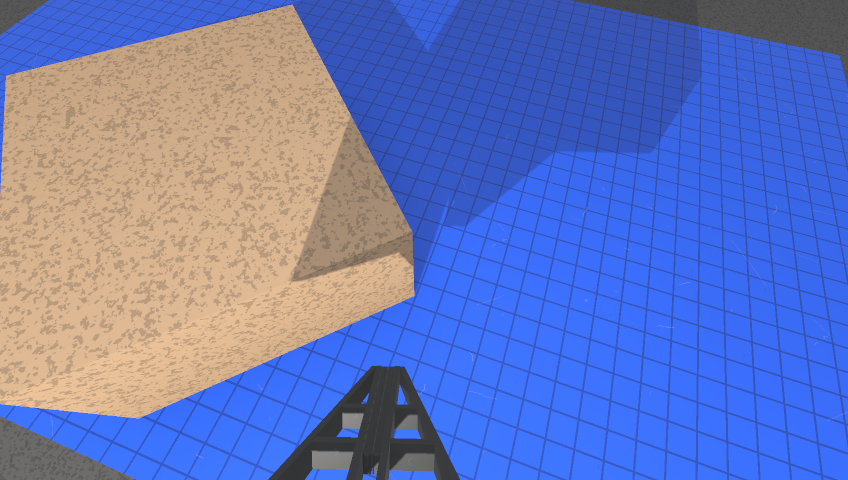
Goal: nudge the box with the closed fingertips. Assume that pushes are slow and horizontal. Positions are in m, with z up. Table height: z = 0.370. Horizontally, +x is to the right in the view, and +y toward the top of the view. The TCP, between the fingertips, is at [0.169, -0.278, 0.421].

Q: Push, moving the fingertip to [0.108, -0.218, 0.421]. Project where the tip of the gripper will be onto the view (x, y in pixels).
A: [232, 207]

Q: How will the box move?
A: It slides along with almost no turn.
